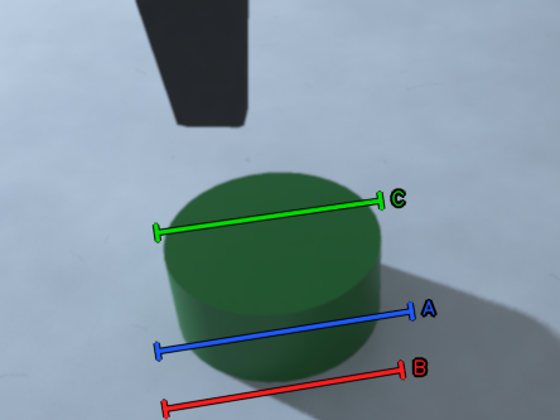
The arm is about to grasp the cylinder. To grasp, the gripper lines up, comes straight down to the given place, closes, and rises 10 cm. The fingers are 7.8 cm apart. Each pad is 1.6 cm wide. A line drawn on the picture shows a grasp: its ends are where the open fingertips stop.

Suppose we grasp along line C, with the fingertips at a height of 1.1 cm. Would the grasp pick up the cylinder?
No
